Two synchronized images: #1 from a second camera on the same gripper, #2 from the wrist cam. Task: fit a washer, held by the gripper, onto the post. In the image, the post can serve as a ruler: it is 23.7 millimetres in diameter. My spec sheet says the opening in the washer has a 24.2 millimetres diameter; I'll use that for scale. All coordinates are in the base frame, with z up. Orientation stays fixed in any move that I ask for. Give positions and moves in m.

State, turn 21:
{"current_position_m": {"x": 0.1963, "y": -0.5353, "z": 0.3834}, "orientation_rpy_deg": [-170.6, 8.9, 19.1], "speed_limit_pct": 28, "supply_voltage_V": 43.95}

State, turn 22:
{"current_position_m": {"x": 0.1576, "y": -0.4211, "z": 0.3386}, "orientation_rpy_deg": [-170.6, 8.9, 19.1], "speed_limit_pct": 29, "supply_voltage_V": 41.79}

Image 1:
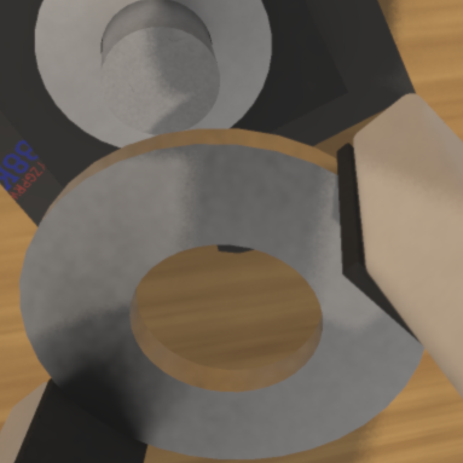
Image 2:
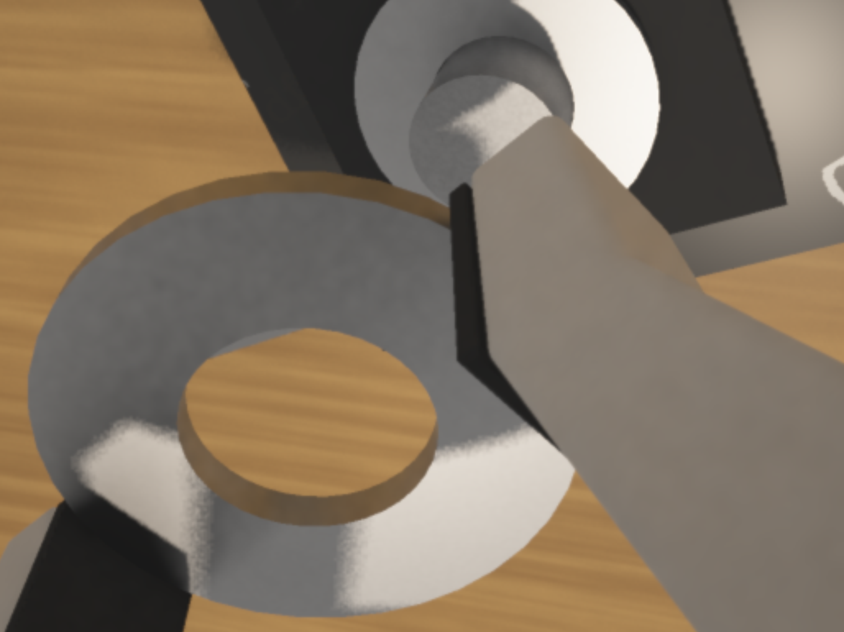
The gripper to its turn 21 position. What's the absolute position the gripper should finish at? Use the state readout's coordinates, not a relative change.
{"x": 0.1963, "y": -0.5353, "z": 0.3834}
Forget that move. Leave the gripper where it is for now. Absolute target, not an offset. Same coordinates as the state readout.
{"x": 0.1576, "y": -0.4211, "z": 0.3386}
